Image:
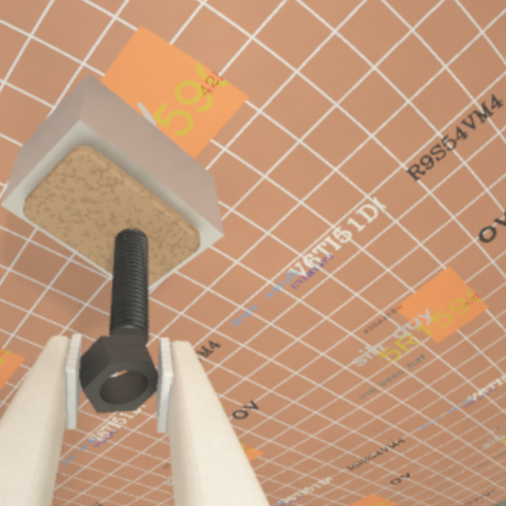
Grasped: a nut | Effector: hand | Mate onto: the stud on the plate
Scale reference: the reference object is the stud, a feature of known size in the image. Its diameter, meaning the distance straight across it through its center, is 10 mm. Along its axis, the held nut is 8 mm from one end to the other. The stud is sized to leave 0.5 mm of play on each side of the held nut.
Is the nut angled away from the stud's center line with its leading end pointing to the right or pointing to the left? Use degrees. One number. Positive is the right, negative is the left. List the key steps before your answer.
Leading end at [113, 360]
10 mm back along its center line: [125, 393]
If it were straight, that would be at [112, 396]
The difference has a component of 13.5 px to the right
At about 4.66 px/mm, that's 13.5 / 4.66 = 2.9 mm
Its tail end leans asin(2.9 / 10) = 17° that way, so its leading end points to the left
Answer: -17

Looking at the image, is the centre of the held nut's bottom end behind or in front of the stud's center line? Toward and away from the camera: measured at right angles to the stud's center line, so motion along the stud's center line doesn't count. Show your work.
Leading end at [113, 360], stud at [128, 339]
Gap along the axis ≈ 9.7 mm
Pushed straight on, it lands at [115, 328]
Its miss has a component of 10.8 px toward the viewer
Scale that way ≈ 2.76 px/mm
Offset = 10.8 / 2.76 = 3.9 mm
Answer: in front

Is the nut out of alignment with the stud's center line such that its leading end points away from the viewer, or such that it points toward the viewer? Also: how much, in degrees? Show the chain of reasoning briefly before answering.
Leading end at [113, 360]
10 mm back along its center line: [125, 393]
If it were straight, that would be at [112, 396]
The difference has a component of 2.3 px toward the viewer
At about 2.69 px/mm, that's 2.3 / 2.69 = 0.9 mm
Its tail end leans asin(0.9 / 10) = 5° that way, so its leading end points away from the viewer
Answer: 5° away

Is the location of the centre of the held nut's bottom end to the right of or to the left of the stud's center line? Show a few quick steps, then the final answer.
Leading end at [113, 360], stud at [128, 339]
Gap along the axis ≈ 9.7 mm
Pushed straight on, it lands at [115, 328]
Its miss has a component of 13.7 px to the left
Scale that way ≈ 4.18 px/mm
Offset = 13.7 / 4.18 = 3.3 mm
Answer: left

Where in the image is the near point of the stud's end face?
[129, 326]
